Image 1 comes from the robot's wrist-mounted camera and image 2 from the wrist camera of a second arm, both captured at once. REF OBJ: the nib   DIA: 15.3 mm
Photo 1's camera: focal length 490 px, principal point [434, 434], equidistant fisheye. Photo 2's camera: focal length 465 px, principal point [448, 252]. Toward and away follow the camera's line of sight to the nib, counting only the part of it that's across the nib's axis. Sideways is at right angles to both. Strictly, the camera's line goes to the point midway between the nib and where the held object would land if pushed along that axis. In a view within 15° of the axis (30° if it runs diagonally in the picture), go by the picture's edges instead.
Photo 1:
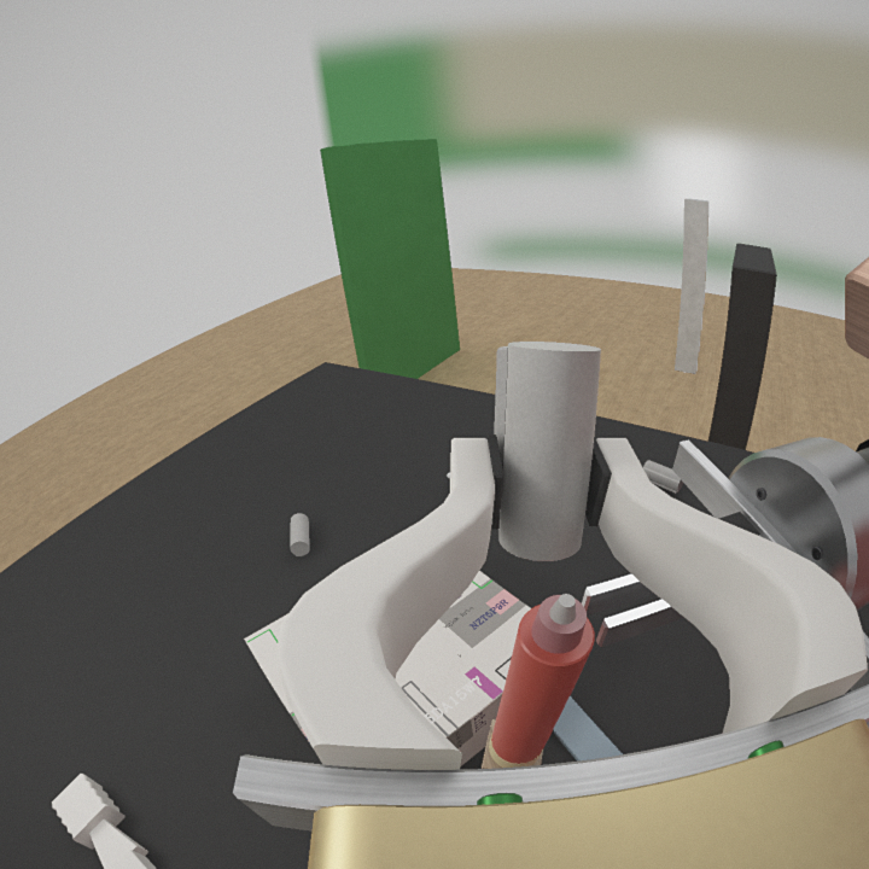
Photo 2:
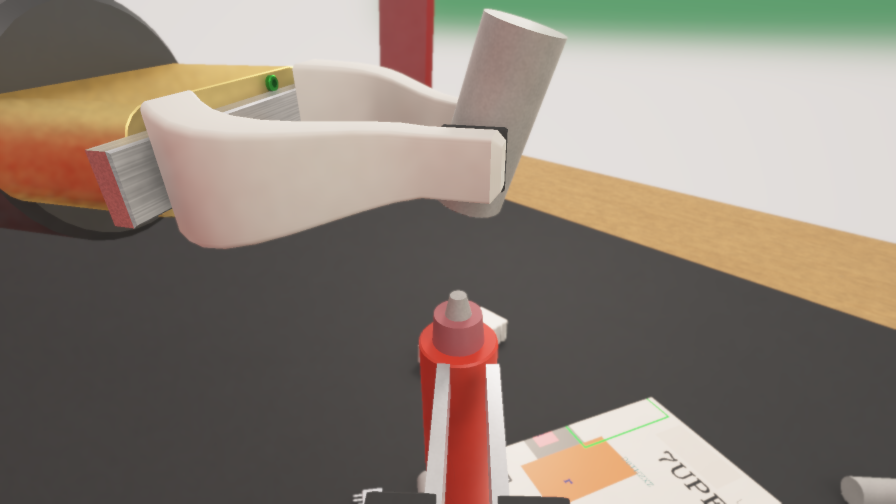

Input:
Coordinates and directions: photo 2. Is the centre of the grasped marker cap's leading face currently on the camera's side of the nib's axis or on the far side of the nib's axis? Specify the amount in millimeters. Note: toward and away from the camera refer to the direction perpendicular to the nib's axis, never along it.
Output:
11 mm to the far side
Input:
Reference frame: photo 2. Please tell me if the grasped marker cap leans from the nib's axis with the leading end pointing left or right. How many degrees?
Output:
17° left
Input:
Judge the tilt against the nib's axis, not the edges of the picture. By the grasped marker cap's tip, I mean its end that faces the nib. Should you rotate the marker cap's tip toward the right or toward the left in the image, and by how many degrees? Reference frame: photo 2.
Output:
Toward the right, 17°
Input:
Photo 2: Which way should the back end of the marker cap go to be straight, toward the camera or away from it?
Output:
Away from the camera, by 5°.
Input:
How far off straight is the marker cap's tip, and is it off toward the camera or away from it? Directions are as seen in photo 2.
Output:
5°, away from the camera
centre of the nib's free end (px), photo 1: [567, 600]
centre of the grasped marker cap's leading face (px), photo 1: [539, 541]
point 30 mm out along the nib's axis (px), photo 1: [590, 520]
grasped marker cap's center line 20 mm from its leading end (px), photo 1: [547, 459]
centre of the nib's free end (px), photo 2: [458, 295]
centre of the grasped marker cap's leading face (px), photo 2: [466, 198]
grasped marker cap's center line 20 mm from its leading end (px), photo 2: [489, 129]
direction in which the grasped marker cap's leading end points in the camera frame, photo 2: [-0.27, 0.80, 0.54]
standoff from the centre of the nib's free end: 24 mm
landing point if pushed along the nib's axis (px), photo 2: [465, 274]
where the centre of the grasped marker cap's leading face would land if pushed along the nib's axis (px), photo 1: [526, 603]
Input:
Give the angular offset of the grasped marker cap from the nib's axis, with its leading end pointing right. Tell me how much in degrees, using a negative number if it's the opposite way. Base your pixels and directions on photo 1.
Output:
6
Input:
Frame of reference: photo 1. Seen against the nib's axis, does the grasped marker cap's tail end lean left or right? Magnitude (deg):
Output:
6° left
